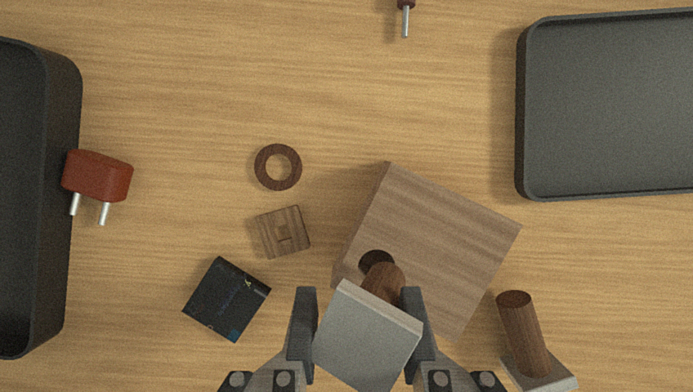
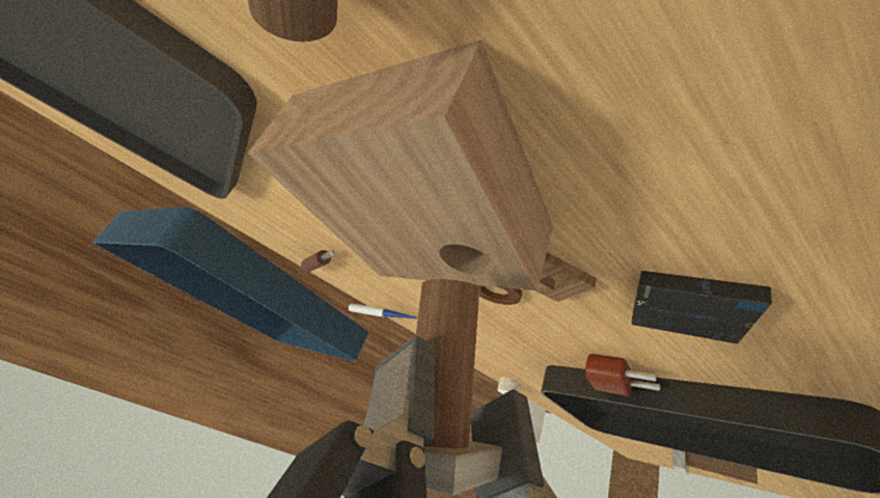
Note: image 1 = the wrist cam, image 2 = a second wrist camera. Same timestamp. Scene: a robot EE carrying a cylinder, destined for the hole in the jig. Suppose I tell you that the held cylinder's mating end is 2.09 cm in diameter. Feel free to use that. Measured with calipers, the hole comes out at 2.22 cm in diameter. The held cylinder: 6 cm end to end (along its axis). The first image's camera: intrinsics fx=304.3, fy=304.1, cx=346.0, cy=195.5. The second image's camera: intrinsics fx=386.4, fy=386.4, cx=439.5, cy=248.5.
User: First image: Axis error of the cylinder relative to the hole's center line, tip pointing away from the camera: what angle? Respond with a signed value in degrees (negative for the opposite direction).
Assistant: +5
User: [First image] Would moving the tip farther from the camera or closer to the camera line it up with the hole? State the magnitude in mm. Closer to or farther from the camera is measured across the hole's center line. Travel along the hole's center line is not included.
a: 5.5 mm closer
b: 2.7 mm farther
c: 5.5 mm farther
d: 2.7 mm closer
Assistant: d
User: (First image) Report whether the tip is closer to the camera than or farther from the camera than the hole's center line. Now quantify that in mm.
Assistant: 2.7 mm farther
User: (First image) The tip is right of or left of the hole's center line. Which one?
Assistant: Right
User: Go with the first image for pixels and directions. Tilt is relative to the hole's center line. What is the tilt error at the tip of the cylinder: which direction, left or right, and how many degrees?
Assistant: Right, 16°
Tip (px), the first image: (386, 280)
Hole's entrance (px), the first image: (376, 267)
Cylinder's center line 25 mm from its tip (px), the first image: (377, 302)
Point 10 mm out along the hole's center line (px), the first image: (378, 274)
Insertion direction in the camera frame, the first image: [0.00, -0.14, 0.99]
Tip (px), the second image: (450, 286)
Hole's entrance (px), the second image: (466, 260)
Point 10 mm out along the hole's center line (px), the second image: (458, 283)
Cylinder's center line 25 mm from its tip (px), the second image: (443, 358)
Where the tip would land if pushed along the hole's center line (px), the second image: (462, 254)
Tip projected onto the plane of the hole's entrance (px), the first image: (383, 270)
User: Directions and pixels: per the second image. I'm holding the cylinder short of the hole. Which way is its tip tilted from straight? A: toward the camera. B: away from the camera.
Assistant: A
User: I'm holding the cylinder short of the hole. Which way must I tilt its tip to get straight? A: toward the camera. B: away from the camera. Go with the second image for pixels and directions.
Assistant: B
